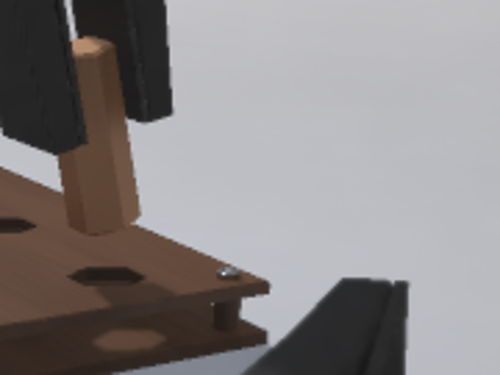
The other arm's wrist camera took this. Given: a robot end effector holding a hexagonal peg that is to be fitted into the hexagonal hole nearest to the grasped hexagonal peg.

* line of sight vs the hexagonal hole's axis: 74 degrees
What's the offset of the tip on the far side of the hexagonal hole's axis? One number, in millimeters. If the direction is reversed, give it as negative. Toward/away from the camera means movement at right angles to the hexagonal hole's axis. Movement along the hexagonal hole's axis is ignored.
+0.9
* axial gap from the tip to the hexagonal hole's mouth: 9.5 mm
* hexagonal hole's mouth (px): (107,276)
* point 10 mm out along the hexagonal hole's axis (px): (108,222)
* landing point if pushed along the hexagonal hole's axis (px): (104,274)
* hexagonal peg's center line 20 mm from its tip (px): (88,119)
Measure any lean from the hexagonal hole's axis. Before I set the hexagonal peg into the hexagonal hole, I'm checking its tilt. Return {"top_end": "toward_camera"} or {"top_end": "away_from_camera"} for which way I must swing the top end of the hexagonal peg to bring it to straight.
{"top_end": "away_from_camera"}
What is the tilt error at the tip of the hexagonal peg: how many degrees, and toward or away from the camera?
7° away from the camera
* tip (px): (105,224)
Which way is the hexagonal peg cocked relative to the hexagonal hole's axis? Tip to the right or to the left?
right
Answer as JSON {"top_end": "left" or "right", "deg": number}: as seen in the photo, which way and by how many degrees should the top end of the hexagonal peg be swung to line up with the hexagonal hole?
{"top_end": "right", "deg": 10}
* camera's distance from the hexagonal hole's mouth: 32.0 cm
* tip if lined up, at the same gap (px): (108,225)
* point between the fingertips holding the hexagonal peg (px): (88,124)
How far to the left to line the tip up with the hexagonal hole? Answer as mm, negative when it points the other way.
-0.5
